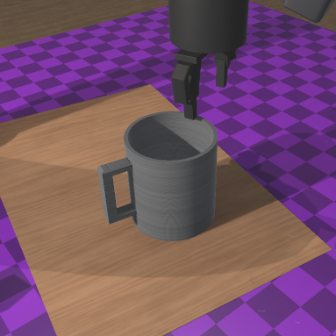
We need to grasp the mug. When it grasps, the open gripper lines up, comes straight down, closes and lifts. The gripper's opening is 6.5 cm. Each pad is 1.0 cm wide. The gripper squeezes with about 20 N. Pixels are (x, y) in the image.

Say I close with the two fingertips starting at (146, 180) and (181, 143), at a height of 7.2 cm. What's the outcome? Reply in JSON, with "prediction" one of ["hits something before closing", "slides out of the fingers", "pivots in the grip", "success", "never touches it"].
{"prediction": "success"}
